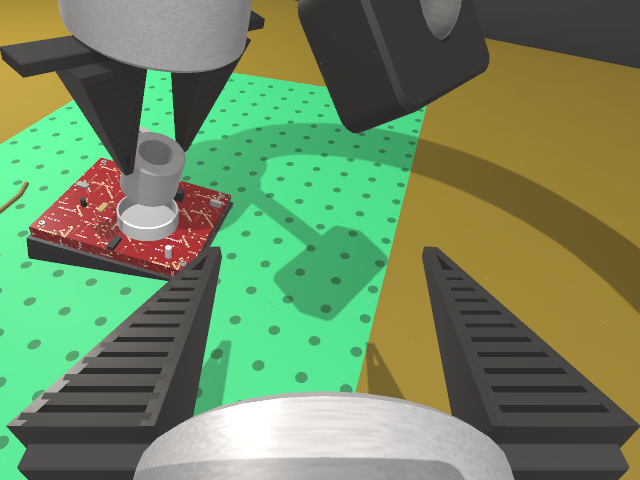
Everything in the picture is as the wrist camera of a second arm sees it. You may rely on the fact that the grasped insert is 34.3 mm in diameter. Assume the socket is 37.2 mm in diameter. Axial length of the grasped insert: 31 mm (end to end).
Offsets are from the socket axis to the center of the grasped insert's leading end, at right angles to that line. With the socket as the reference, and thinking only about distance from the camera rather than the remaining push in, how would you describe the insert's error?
Closer to the camera than the target
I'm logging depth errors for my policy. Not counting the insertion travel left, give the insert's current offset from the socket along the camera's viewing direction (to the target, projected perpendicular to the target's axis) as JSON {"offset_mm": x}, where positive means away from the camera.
{"offset_mm": -5.3}
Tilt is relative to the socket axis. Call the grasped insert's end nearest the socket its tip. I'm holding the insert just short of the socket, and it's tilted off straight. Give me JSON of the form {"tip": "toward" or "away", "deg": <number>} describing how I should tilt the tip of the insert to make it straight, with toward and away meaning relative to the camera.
{"tip": "toward", "deg": 13}
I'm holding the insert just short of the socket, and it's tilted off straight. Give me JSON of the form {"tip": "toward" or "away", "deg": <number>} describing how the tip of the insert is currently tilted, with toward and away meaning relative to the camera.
{"tip": "away", "deg": 13}
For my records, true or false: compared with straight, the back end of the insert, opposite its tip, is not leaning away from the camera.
True
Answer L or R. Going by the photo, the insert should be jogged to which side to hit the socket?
L
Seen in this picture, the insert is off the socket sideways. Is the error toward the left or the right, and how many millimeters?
Toward the right, 1.5 mm
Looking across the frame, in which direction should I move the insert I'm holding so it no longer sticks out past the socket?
To the left.
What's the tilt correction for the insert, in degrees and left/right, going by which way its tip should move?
9° right
